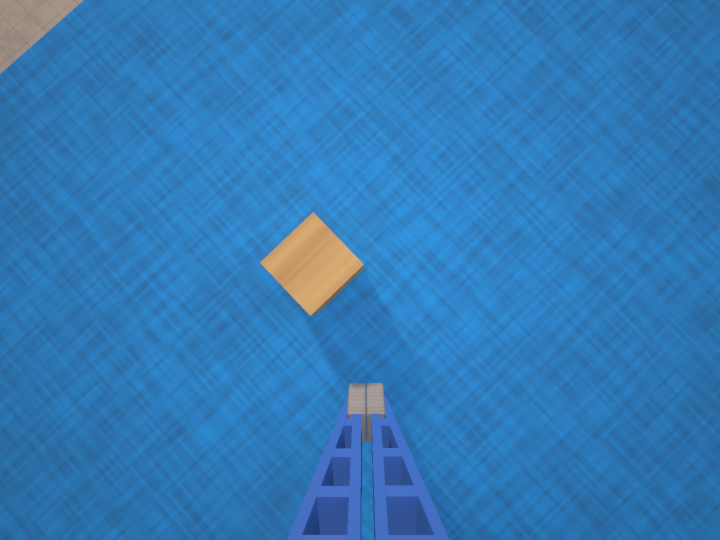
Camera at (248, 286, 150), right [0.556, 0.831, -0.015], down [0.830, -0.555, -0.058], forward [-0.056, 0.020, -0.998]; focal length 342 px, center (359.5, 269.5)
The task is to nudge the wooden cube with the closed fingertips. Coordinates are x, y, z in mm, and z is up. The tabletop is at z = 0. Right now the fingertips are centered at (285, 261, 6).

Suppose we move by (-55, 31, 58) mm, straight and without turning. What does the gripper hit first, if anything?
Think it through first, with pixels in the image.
Path of the gripper's tip: (366, 396) to (346, 217)
Height above the table: 6 mm to 64 mm
Nothing is in the way.
Answer: Nothing

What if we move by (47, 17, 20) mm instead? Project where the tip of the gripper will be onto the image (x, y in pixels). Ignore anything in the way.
(481, 503)

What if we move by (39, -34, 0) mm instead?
(350, 525)

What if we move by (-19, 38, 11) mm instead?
(420, 307)
